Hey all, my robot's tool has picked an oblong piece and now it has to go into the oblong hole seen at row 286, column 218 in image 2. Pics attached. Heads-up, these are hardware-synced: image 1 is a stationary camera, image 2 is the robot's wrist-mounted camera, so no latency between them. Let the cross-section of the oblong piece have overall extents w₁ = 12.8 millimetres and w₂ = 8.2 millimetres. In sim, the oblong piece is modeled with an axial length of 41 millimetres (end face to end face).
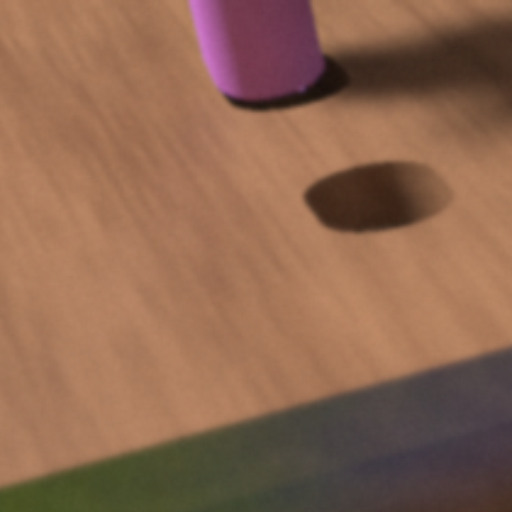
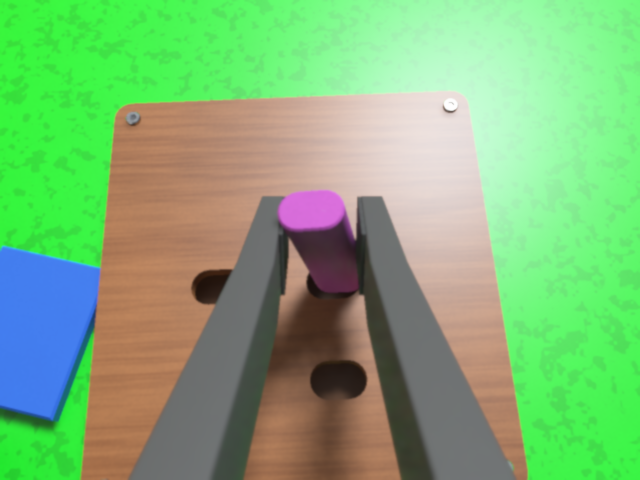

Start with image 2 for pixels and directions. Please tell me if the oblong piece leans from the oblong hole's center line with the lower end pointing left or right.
right

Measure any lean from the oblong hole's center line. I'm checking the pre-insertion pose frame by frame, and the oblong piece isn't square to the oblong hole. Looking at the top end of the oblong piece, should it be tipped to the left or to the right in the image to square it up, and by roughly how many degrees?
To the right, about 9°

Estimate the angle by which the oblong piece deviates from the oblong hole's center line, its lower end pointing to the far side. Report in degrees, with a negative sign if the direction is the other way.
-3

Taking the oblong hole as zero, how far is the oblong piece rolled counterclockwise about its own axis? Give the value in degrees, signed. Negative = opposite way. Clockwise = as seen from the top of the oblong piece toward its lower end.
-3

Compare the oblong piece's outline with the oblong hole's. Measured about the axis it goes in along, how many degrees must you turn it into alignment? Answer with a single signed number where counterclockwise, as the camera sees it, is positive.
+3 degrees
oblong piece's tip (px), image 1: (264, 63)
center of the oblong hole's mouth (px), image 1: (378, 196)
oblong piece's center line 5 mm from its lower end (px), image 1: (250, 3)
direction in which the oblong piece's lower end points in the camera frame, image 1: [0.07, 0.78, 0.62]
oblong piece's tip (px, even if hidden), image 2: (340, 276)
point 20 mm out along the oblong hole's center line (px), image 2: (202, 260)
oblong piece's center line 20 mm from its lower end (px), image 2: (327, 248)
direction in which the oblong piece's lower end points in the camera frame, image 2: [0.17, 0.36, 0.92]
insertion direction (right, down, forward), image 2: [0.00, 0.35, 0.94]
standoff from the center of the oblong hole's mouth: 1.1 mm
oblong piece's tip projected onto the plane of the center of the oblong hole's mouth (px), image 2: (340, 278)
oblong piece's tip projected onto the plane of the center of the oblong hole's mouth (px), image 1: (267, 77)
